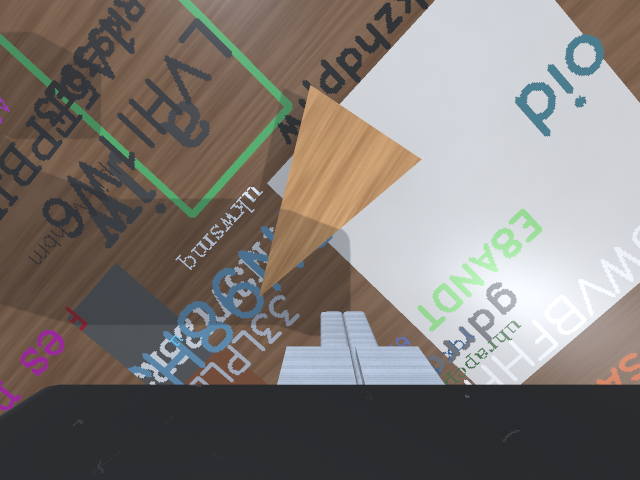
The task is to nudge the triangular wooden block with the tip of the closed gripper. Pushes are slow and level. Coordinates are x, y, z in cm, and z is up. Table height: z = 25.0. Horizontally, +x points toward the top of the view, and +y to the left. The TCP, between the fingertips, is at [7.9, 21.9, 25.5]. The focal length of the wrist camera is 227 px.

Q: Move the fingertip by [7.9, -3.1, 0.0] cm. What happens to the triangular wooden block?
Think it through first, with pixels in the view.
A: The push goes from [342, 328] to [416, 154].
In the view, it goes mostly up.
The center of mass is at [328, 186].
The push's line passes right of the center of mass.
Pushing up, right of the center of mass, turns it counterclockwise.
Answer: It slides, and turns counterclockwise by about 15° (seen from above).
